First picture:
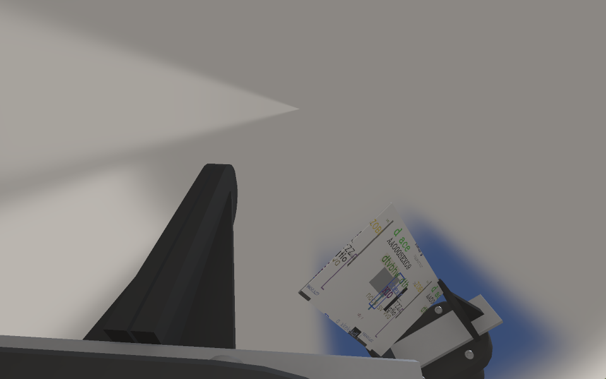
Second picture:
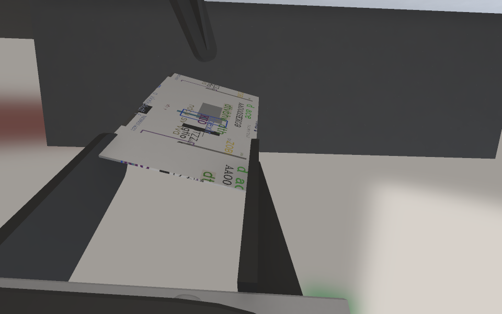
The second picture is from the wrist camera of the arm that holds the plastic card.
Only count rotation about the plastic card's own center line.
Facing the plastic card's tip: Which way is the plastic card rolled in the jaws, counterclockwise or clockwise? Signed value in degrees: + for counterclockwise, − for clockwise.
15

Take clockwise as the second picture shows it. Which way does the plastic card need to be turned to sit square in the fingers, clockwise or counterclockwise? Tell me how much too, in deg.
15° counterclockwise

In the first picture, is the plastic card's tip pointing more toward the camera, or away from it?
toward

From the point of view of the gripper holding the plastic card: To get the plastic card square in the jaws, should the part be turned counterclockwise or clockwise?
counterclockwise

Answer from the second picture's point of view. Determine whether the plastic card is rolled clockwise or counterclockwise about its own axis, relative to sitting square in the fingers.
clockwise
